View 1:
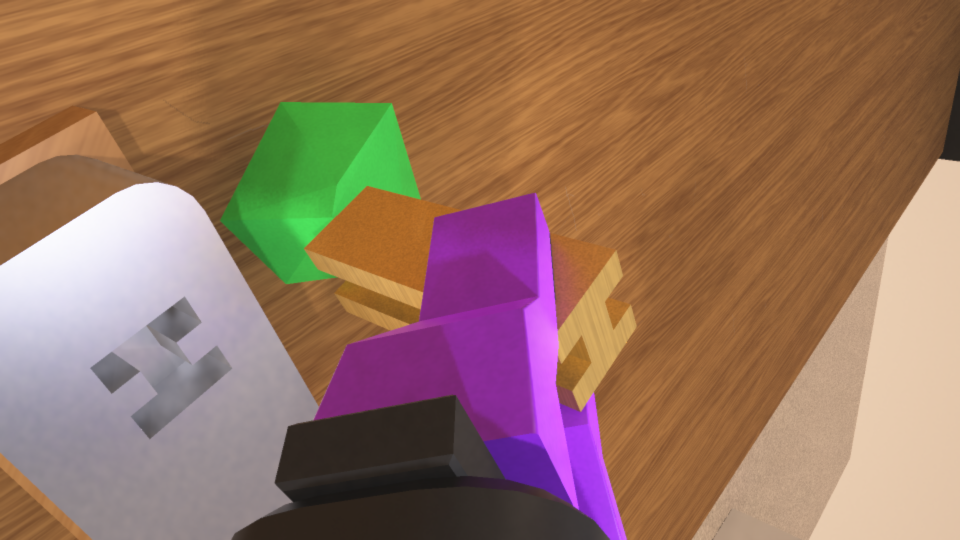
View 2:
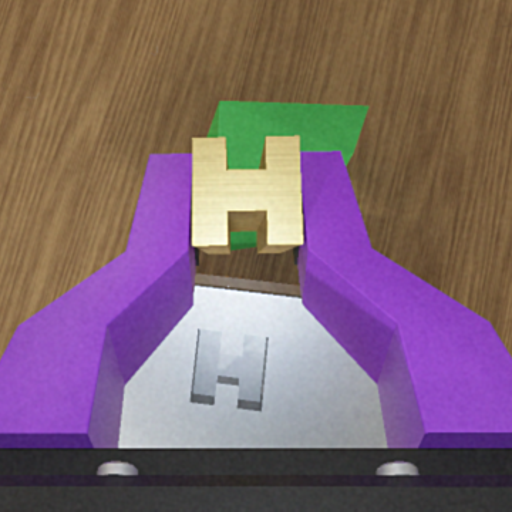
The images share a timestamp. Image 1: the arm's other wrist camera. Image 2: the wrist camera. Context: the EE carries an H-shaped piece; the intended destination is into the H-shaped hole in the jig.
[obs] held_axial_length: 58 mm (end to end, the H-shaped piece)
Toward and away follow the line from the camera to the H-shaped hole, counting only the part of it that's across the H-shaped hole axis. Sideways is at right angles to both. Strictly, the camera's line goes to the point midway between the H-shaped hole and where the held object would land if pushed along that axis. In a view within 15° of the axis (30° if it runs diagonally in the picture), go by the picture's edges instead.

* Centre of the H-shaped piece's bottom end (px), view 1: (356, 249)
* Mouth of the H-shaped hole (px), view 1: (167, 368)
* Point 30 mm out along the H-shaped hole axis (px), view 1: (258, 428)
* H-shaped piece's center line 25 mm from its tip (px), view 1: (444, 279)
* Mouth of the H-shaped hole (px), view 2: (229, 369)
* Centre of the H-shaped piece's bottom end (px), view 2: (243, 218)
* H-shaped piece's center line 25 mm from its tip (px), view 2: (244, 208)
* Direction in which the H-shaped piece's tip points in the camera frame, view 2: [0.04, 0.16, 0.99]
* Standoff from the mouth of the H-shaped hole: 11 mm
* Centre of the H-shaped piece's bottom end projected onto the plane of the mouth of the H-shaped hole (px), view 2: (242, 221)
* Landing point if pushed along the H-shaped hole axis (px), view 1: (324, 238)
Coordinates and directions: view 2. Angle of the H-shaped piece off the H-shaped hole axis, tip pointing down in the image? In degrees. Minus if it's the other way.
0.0
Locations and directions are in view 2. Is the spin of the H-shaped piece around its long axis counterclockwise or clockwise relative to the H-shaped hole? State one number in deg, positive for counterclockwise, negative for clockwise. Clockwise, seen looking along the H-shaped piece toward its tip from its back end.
7.1
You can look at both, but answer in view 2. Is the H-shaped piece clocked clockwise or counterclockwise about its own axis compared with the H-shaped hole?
Counterclockwise
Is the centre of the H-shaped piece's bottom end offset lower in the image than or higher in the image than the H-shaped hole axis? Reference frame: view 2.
Higher
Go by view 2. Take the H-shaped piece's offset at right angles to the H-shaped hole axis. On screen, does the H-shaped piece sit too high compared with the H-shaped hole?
Yes
